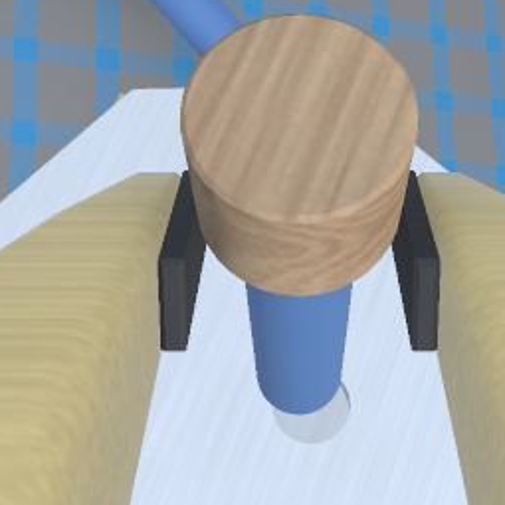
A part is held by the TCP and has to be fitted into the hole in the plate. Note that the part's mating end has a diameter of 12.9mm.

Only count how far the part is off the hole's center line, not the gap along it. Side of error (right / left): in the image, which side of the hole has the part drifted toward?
Left

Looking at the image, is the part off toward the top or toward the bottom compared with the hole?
It's off toward the bottom of the image.

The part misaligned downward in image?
Yes
